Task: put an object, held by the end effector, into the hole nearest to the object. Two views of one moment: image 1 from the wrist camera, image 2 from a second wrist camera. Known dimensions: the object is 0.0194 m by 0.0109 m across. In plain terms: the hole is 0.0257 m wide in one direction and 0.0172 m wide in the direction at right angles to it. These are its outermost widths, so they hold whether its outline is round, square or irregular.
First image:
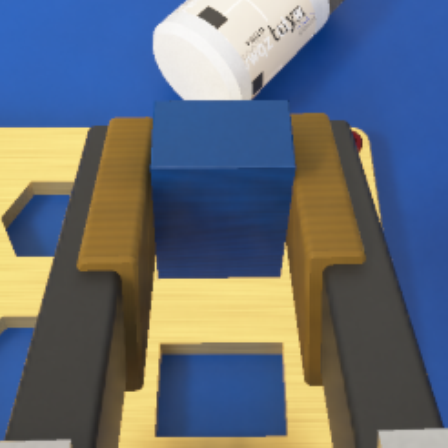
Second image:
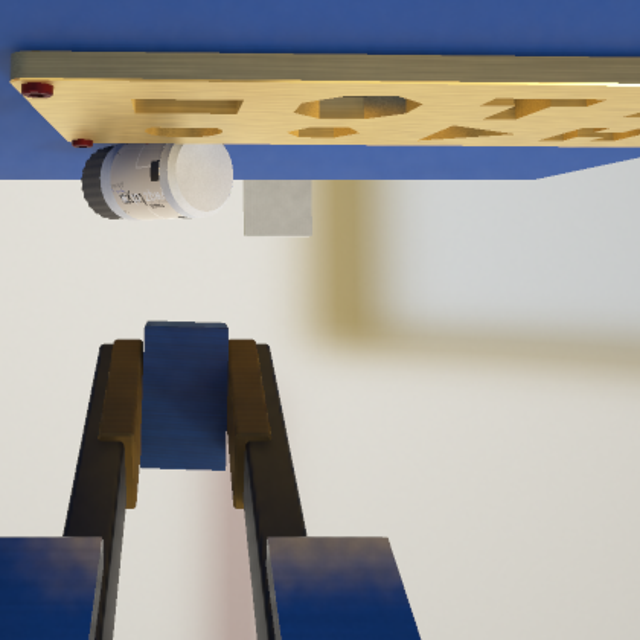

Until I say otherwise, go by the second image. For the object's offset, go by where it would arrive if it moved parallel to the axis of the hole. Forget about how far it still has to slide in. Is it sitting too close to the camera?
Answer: No
